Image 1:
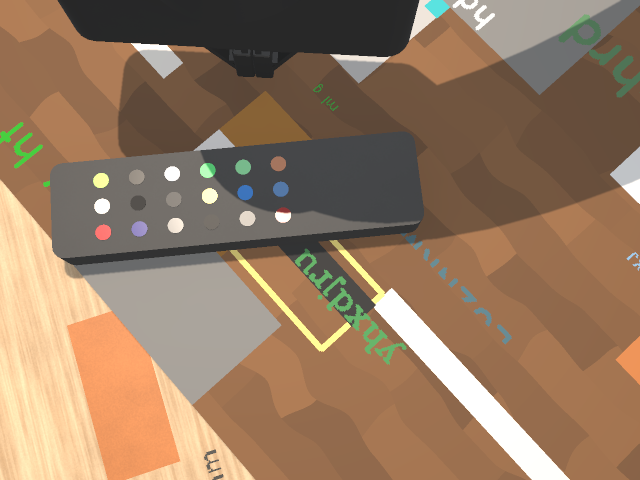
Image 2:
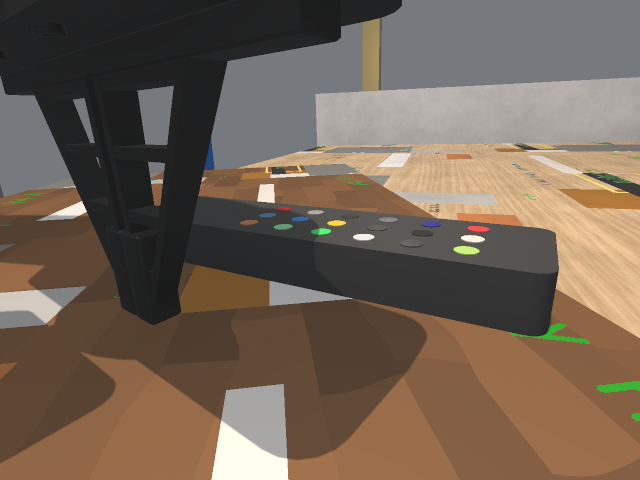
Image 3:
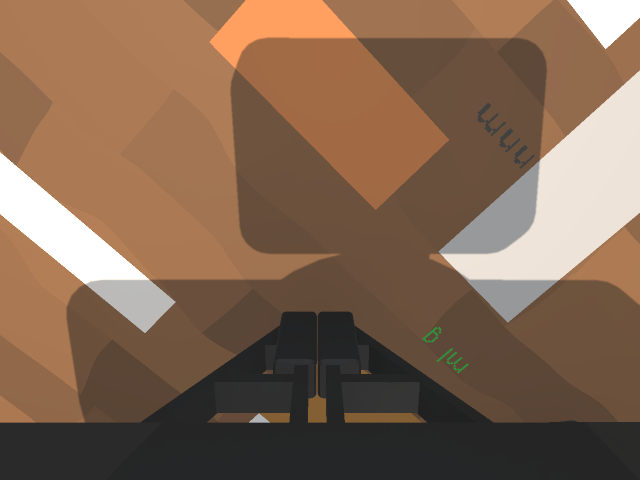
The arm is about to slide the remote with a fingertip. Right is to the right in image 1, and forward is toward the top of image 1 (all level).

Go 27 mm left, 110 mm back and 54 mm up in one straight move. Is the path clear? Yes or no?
Yes
